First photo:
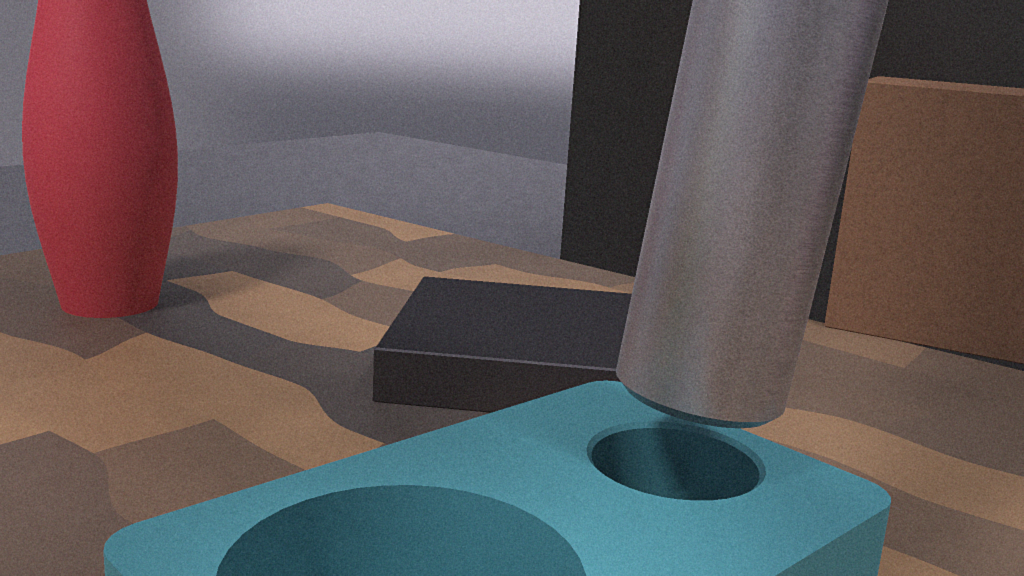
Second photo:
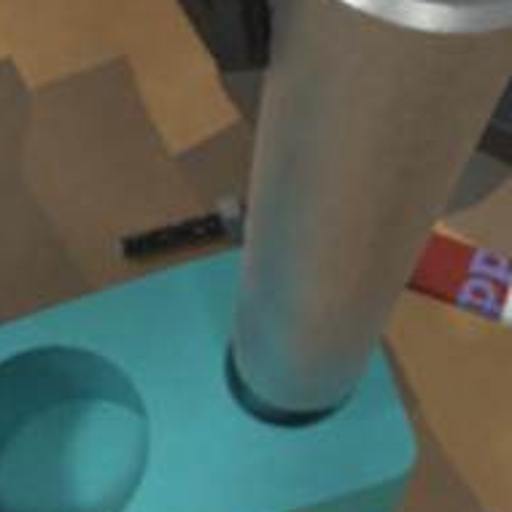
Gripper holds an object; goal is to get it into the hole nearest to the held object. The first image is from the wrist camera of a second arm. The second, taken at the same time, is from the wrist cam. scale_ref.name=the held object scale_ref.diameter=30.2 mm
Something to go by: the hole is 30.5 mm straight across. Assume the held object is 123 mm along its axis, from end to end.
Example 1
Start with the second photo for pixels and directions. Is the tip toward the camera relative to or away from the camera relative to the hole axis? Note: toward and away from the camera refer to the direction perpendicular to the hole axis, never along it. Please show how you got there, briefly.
The second photo: tip at (300, 350), hole at (291, 365)
The first photo: tip at (697, 398), hole at (675, 457)
Let g be the gap along the axis, d the offset away from the second photo's camera, and s the offset to the right in the second photo
s ≈ 2.0 mm
In the second photo it looks 3.1 mm out along the axis: 0.39 g + 0.92 d - 0.01 s = 3.1
In the first photo it looks 10.9 mm out along the axis: 0.91 g + 0.32 d + 0.26 s = 10.9
Solving: g = 12.0 mm, d = -1.7 mm
=> toward
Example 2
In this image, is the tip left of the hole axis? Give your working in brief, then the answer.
Tip at (300, 350), hole at (291, 365)
Gap along the axis ≈ 12.0 mm
Pushed straight in, it lands at (300, 371)
Its miss has a component of 8.5 px right
Scale that way ≈ 4.26 px/mm
Offset = 8.5 / 4.26 = 2.0 mm
=> no
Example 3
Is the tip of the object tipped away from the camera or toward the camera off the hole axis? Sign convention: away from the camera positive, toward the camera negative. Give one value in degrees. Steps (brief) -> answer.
If it were straight, the object would be seen about 24° from end-on
It's seen about 24° from end-on
Its back end leans 24 - 24 = 0°
=> 0
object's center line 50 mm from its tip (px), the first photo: (761, 119)
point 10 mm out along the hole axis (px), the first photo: (681, 406)
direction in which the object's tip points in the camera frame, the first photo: [-0.17, 0.96, 0.24]
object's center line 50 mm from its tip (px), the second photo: (331, 240)
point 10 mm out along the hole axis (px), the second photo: (291, 347)
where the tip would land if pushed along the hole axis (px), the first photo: (689, 459)
